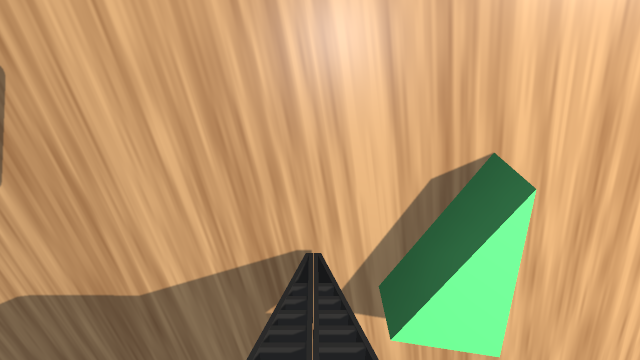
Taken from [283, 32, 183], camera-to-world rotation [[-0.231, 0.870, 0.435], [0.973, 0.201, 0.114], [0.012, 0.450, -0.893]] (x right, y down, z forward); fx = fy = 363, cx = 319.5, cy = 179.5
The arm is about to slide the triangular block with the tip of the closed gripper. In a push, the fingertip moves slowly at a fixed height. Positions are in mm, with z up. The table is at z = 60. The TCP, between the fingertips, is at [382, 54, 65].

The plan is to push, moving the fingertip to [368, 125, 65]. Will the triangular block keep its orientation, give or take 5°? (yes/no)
no
